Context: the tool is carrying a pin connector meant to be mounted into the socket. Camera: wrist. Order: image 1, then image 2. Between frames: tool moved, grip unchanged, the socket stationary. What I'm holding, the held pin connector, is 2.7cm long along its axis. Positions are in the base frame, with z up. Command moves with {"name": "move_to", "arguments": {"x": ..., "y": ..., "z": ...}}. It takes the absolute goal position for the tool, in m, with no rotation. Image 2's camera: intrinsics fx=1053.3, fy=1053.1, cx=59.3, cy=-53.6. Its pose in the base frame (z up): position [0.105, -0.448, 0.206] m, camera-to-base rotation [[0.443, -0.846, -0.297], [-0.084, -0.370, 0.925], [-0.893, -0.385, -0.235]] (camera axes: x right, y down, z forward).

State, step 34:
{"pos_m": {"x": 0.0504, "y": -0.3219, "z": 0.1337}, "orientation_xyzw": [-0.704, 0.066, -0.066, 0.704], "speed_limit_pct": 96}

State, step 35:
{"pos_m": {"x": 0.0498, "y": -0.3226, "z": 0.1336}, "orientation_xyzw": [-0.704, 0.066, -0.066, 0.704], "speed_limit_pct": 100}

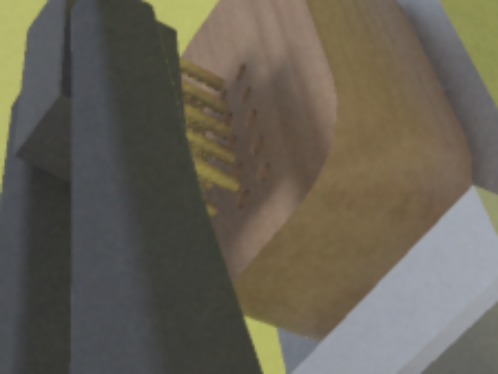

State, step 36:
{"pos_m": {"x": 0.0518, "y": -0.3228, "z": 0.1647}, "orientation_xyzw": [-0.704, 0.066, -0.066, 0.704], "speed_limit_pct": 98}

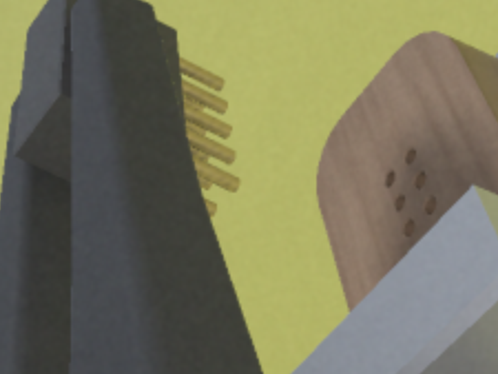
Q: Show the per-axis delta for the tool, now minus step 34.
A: {"x": 0.0014, "y": -0.0009, "z": 0.0310}
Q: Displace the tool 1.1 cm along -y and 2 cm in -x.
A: {"name": "move_to", "arguments": {"x": 0.0318, "y": -0.3338, "z": 0.1647}}
